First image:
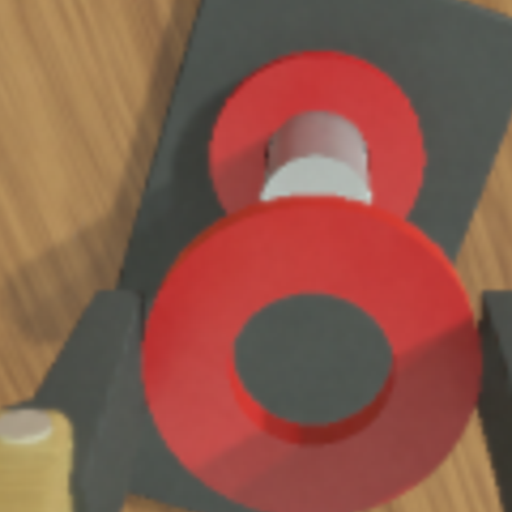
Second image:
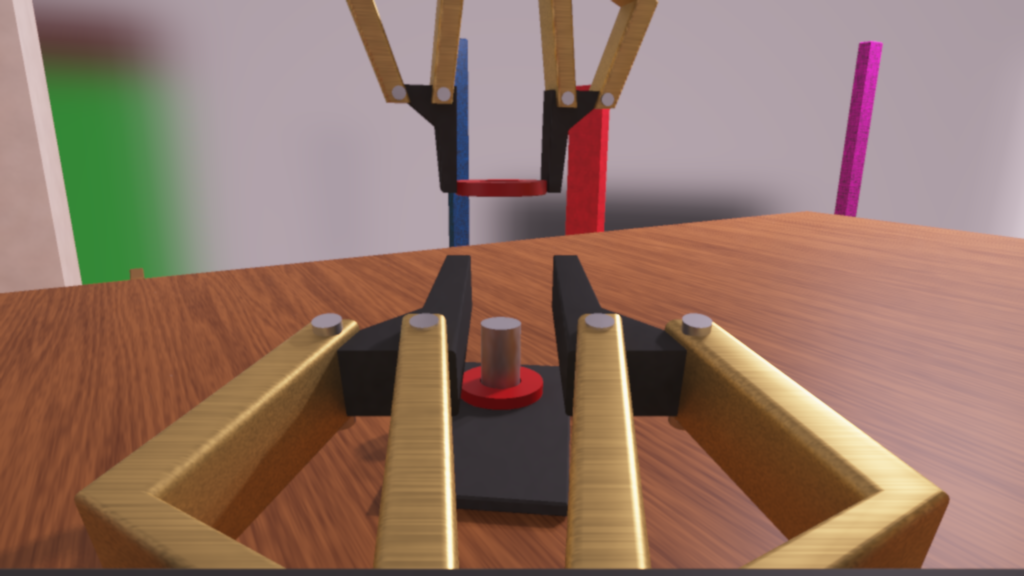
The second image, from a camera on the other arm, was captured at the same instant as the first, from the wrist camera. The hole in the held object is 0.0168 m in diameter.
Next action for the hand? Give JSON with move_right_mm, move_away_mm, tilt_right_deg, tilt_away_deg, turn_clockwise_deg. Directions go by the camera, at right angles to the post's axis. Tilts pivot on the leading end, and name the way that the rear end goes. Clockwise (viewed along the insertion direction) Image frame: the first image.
{"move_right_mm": 0.1, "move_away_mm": 1.5, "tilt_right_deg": 0, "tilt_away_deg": 3, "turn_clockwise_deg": 0}
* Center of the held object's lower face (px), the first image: (312, 352)
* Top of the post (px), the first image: (316, 209)
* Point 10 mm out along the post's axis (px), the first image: (315, 233)
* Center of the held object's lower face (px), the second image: (500, 194)
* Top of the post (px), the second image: (500, 323)
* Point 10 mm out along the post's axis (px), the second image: (501, 298)
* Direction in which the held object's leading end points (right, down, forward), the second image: [0.00, 0.98, 0.21]
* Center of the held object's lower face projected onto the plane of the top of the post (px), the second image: (500, 321)
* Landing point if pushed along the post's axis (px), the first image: (315, 199)
